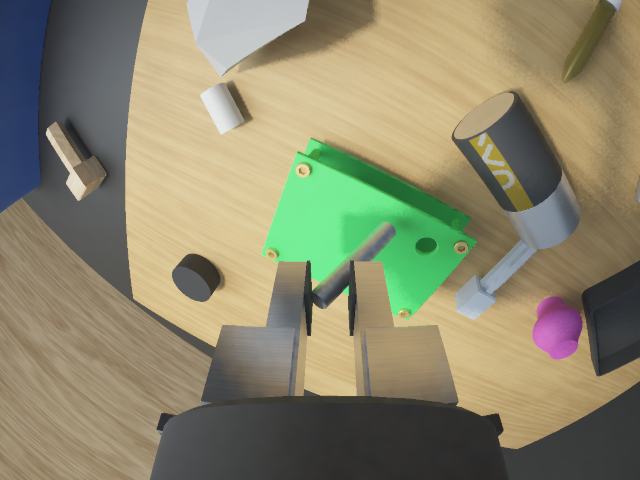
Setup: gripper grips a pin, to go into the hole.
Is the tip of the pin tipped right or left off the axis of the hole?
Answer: Right
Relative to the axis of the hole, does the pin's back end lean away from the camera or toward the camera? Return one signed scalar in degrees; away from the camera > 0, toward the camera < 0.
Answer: 10
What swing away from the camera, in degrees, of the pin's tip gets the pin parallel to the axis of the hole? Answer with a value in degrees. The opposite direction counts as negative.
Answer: 10
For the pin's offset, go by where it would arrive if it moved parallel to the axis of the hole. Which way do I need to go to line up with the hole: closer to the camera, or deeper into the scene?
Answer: Deeper into the scene.
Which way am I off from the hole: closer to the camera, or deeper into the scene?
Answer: Closer to the camera.
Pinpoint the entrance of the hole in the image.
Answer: (426, 246)
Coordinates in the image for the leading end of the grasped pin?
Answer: (389, 228)
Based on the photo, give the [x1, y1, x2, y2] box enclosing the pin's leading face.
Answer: [382, 222, 395, 234]
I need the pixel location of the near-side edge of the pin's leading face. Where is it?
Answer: (388, 222)
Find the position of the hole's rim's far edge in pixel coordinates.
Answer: (425, 255)
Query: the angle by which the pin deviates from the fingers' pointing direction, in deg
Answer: 43°
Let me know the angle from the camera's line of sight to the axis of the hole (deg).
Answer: 36°
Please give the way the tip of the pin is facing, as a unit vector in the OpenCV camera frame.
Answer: [0.65, -0.58, 0.49]
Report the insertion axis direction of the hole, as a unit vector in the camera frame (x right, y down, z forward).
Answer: [0.22, -0.55, 0.81]
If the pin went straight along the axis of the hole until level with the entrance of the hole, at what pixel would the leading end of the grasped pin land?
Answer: (390, 221)
